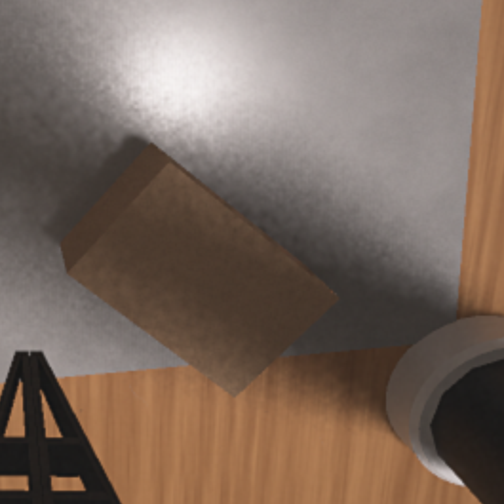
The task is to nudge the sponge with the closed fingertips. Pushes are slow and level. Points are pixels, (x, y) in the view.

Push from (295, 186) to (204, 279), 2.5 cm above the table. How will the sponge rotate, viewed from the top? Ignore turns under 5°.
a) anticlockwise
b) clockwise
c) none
c
